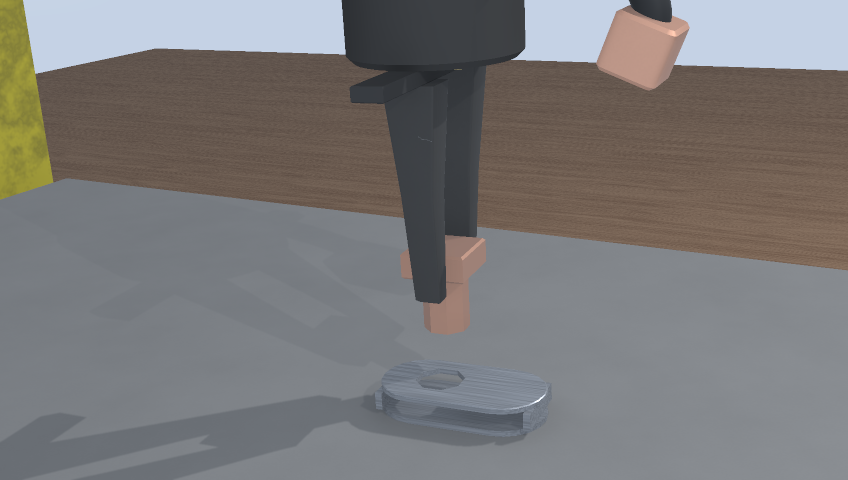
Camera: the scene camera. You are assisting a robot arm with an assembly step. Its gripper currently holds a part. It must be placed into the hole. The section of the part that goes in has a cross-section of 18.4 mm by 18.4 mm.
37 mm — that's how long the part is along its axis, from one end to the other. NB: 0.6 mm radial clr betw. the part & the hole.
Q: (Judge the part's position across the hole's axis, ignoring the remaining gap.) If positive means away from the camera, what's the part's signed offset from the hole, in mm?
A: +17.6 mm
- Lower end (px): (447, 325)
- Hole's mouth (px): (440, 378)
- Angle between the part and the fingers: 0°
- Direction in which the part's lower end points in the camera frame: [0.05, 0.95, 0.31]
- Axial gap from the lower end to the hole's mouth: 0.0168 m
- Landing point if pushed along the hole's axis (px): (449, 360)
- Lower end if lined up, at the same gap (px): (438, 342)
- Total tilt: 0°
